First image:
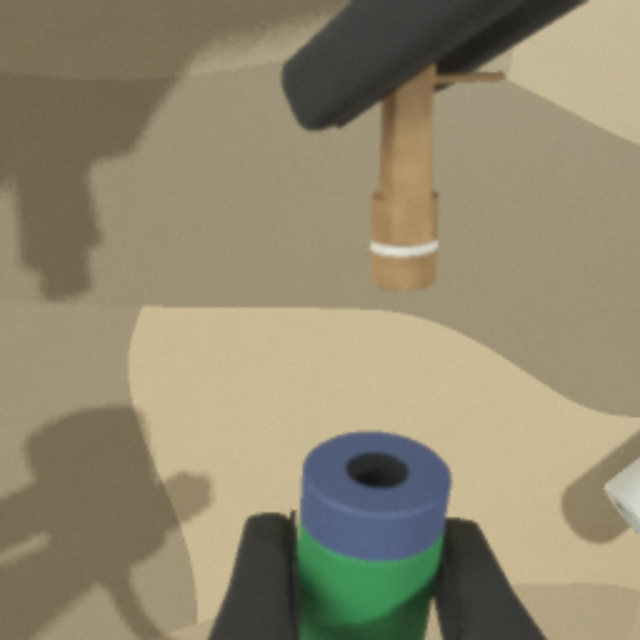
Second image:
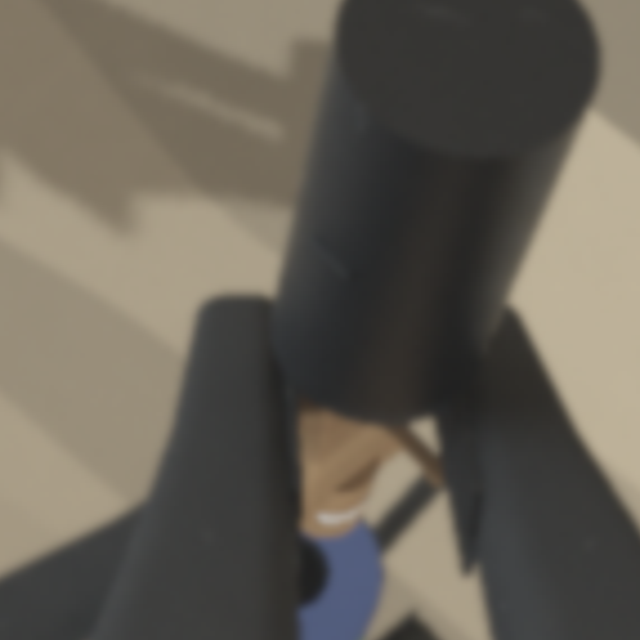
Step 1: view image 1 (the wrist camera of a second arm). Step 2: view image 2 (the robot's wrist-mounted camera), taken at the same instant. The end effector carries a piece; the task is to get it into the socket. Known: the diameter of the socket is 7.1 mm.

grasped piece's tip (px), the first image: [403, 282]
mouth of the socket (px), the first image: [377, 470]
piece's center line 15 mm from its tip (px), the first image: [406, 117]
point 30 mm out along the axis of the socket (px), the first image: [408, 201]
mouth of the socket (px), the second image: [289, 571]
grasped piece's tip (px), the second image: [323, 501]
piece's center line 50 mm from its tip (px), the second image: [446, 114]
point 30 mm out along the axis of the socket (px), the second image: [309, 475]
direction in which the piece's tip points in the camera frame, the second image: [-0.09, 0.45, 0.89]
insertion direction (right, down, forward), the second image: [-0.01, 0.30, 0.95]
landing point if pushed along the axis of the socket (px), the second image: [307, 566]
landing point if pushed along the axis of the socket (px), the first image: [382, 462]

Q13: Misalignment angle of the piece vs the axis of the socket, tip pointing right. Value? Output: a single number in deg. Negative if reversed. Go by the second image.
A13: -4

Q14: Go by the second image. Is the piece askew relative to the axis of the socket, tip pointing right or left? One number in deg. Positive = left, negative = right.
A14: 4

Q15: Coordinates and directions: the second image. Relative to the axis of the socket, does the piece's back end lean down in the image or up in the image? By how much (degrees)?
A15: up, 10°

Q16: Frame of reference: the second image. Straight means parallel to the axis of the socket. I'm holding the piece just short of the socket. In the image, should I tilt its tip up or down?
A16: Up

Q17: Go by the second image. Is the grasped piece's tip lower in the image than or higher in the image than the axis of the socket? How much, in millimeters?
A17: higher, 0.5 mm

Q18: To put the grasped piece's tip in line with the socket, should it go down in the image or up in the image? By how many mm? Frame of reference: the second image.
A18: down, 0.5 mm
